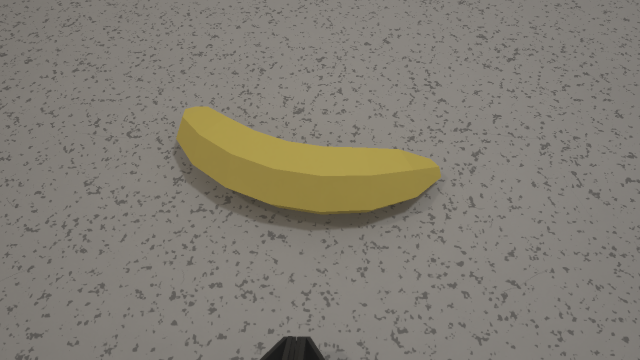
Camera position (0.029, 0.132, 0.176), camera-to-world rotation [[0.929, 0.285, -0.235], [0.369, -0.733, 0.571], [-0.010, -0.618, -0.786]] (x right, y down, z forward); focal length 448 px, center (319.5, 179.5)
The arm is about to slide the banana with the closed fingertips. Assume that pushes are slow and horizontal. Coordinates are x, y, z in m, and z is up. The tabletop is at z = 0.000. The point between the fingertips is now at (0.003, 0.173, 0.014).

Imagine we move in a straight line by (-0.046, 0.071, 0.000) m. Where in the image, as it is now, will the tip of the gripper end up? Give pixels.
(266, 174)

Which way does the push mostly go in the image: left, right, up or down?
up

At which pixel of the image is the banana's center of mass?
(288, 165)

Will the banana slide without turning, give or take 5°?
No
